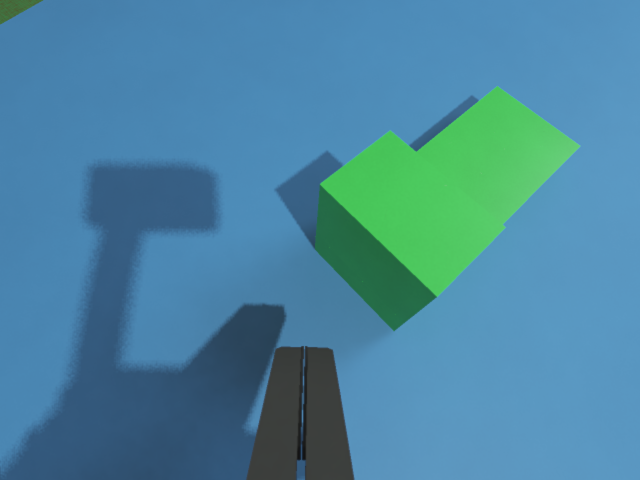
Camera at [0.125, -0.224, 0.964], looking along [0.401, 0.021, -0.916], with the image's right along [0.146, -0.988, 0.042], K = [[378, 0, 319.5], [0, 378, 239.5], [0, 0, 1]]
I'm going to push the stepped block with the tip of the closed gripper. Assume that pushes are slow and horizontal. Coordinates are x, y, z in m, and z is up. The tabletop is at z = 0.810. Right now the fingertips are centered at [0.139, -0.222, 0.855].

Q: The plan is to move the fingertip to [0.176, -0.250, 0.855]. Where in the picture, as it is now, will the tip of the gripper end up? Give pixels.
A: [409, 246]

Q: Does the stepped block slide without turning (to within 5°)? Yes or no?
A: Yes
